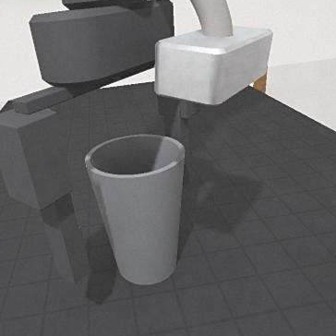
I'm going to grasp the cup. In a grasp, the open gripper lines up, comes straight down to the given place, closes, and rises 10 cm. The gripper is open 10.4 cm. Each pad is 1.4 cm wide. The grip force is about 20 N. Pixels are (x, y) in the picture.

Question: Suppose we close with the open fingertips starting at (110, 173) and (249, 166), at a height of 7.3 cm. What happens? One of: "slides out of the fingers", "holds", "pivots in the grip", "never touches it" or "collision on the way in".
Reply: collision on the way in
